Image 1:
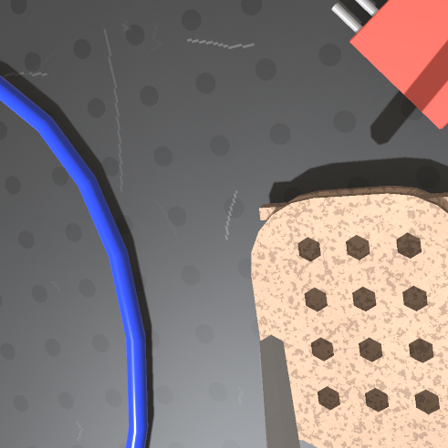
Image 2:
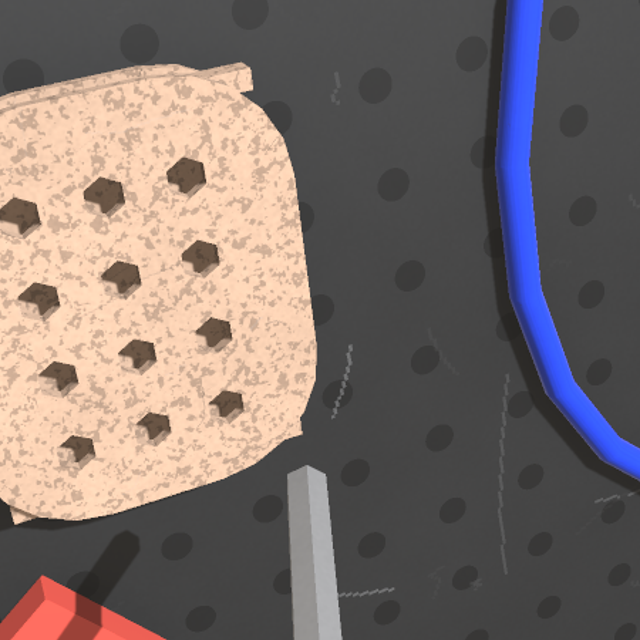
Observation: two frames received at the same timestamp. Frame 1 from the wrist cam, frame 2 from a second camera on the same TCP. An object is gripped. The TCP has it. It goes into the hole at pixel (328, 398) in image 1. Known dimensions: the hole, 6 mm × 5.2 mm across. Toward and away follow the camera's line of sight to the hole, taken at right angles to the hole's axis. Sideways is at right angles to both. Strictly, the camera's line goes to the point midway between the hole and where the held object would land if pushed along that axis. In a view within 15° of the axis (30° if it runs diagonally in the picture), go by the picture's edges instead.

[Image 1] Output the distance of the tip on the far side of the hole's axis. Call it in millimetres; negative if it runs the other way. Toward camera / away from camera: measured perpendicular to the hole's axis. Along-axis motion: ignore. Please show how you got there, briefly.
Image 1: tip at (271,347), hole at (328,398)
Image 2: tip at (306,481), hole at (186,177)
Let g be the gap along the axis, d the offset away from image 1's camera, and s the offset to the right in image 1
s ≈ -14.9 mm
In image 1 it looks -3.7 mm out along the axis: 0.52 g + 0.85 d + 0.07 s = -3.7
In image 2 it looks 35.3 mm out along the axis: 0.39 g - 0.44 d - 0.81 s = 35.3
Solving: g = 33.2 mm, d = -23.4 mm
Answer: -23.4

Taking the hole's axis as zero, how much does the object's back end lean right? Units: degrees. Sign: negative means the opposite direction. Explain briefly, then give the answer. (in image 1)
Tip at (271,347)
30 mm back along its center line: (280,432)
If it were straight, that would be at (214,438)
The difference has a component of 58.1 px right
At about 7.14 px/mm, that's 58.1 / 7.14 = 8.1 mm
Its back end leans asin(8.1 / 30) = 16° that way, so its tip points left
Answer: 16

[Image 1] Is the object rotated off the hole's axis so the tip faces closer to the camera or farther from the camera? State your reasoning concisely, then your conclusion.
Tip at (271,347)
30 mm back along its center line: (280,432)
If it were straight, that would be at (214,438)
The difference has a component of 32.5 px closer to the camera
At about 6.02 px/mm, that's 32.5 / 6.02 = 5.4 mm
Its back end leans asin(5.4 / 30) = 10° that way, so its tip points farther from the camera
Answer: Farther

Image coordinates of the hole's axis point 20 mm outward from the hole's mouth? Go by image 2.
(231,226)

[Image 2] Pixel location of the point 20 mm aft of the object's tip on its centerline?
(315,607)

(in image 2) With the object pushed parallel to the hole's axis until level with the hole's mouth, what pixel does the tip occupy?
(222,356)

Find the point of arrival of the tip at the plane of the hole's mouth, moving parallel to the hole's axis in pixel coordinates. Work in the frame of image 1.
(310,284)

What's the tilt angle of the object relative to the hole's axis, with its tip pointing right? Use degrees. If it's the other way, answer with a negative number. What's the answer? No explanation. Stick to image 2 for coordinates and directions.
19
